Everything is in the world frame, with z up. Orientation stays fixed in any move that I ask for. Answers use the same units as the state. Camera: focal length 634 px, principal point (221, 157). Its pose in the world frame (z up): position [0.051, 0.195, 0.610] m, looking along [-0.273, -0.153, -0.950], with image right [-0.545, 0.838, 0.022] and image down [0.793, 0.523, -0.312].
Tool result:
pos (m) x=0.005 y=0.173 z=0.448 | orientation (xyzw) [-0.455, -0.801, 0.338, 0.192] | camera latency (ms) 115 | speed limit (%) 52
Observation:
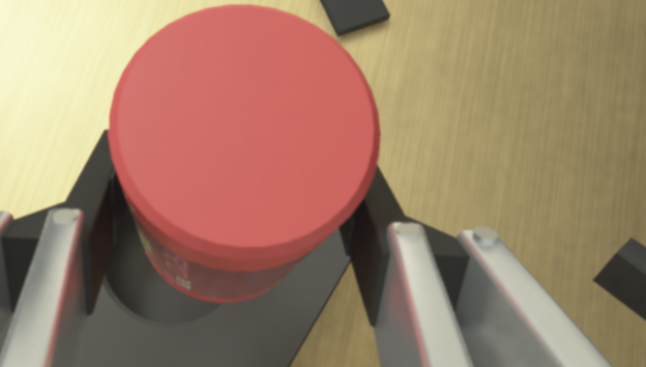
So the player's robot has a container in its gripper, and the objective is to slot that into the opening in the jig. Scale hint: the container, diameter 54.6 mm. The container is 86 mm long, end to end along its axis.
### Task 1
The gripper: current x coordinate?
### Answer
0.005 m

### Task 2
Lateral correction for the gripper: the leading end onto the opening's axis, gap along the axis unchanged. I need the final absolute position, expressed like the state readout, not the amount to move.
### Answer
x=0.014 y=0.155 z=0.448

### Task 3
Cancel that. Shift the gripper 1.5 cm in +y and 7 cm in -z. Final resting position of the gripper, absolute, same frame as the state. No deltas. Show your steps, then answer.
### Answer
Now at x=0.005 y=0.173 z=0.448
Move by x=0.000 y=0.015 z=-0.070
x: 0.005 + 0.000 = 0.005
y: 0.173 + 0.015 = 0.188
z: 0.448 - 0.070 = 0.378
Answer: x=0.005 y=0.188 z=0.378
